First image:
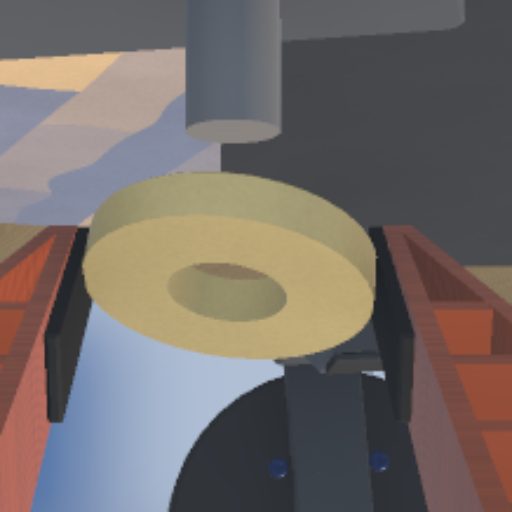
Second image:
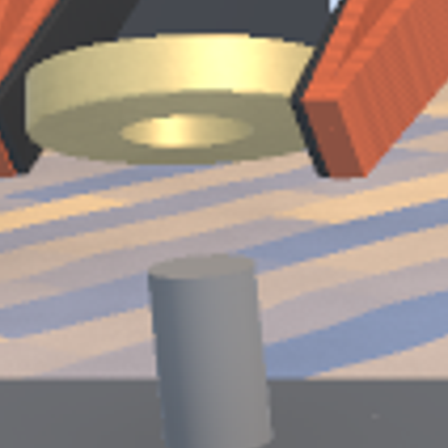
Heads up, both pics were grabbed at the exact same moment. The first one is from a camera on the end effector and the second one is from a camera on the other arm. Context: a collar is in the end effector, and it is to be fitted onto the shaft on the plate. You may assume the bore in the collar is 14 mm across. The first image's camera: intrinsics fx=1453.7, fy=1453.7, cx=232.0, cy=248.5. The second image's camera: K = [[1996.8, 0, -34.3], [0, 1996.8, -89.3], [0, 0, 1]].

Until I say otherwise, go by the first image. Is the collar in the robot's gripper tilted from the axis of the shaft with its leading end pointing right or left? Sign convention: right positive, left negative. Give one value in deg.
+7

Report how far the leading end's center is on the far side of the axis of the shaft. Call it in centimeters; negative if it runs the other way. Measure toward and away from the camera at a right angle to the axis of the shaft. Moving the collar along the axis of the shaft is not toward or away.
0.0

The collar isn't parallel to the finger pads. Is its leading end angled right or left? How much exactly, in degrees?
right, 7°

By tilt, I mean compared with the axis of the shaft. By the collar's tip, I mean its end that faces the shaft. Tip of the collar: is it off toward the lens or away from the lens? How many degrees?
Away from the lens, 20°

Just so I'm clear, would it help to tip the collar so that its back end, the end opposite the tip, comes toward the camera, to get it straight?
No
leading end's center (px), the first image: (232, 250)
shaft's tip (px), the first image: (232, 131)
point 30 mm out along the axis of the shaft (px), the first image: (232, 382)
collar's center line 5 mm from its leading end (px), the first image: (227, 287)
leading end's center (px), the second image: (186, 131)
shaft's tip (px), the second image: (200, 266)
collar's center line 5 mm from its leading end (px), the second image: (185, 85)
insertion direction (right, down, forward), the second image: [0.10, 0.99, 0.02]
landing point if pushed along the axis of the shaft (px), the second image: (200, 266)
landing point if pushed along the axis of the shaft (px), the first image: (232, 132)

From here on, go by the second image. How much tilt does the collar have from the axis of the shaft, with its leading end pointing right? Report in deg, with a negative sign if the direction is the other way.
-3
